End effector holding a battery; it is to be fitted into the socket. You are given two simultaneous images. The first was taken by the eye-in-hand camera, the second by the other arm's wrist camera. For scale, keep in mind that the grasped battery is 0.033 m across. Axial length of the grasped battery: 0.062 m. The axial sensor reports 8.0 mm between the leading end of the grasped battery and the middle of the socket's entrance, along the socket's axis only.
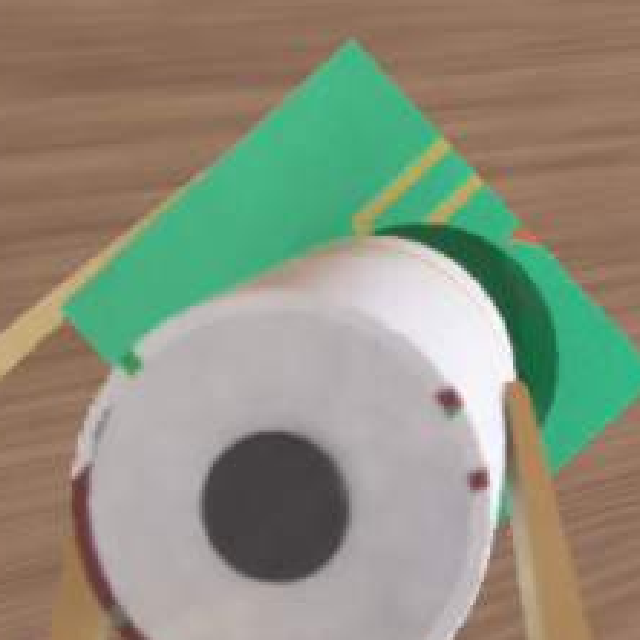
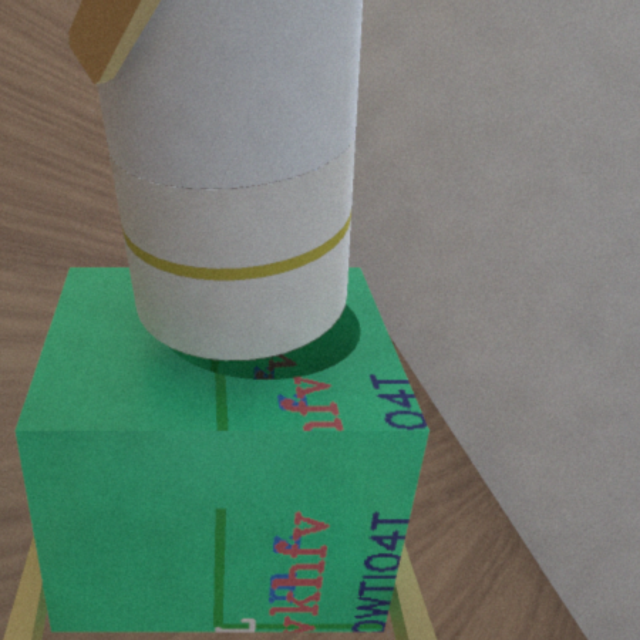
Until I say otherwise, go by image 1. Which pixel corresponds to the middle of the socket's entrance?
(421, 360)

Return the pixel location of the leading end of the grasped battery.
(373, 374)

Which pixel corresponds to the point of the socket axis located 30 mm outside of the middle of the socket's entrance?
(436, 401)

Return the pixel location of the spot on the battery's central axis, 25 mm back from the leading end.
(343, 415)

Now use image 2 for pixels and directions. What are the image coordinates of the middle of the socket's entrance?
(258, 321)

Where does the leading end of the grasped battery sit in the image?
(240, 294)

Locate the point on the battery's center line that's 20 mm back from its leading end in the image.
(233, 177)

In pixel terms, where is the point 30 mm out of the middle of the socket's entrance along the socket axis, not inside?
(268, 146)

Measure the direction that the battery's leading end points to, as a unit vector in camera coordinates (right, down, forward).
[0.09, 0.77, 0.63]

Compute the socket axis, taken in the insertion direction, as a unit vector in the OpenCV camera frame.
[0.00, 0.84, 0.54]

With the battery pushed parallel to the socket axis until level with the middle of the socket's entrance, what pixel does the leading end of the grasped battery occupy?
(238, 336)

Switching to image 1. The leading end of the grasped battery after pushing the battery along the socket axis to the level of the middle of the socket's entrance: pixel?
(372, 364)

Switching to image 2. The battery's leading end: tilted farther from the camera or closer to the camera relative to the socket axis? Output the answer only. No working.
Farther

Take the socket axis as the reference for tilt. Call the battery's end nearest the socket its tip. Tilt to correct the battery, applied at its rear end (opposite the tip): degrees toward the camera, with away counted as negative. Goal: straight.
-7°

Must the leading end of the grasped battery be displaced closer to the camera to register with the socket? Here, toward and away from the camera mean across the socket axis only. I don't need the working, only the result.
No

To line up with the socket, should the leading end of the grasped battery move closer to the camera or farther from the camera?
Farther

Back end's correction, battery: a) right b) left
a

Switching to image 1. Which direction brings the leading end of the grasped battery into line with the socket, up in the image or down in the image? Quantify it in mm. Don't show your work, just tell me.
0.6 mm up
